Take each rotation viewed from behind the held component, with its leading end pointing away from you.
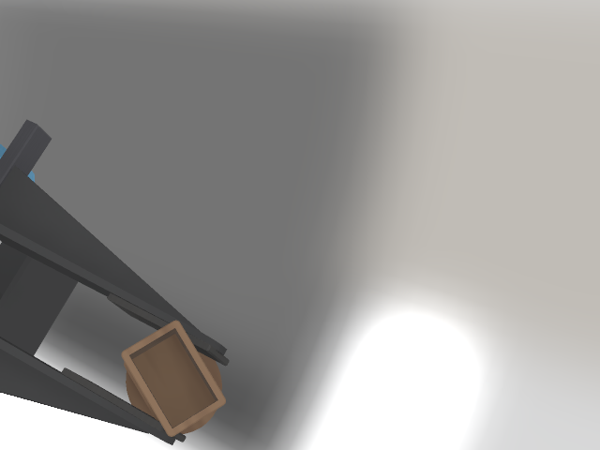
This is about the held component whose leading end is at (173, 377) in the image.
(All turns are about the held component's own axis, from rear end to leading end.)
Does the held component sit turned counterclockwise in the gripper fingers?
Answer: yes
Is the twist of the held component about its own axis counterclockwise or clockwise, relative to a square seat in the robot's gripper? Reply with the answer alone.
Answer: counterclockwise
